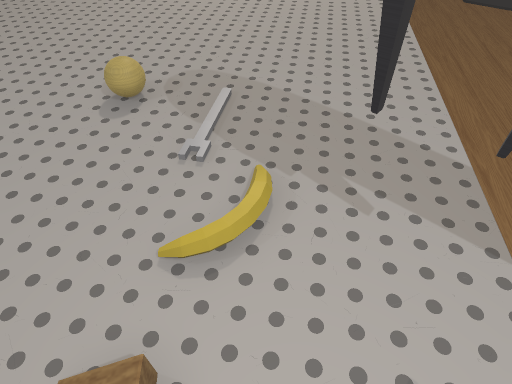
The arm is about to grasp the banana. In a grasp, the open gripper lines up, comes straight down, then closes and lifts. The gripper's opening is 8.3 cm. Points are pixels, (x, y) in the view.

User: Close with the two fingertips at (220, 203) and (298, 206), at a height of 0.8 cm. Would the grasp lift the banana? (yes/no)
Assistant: yes
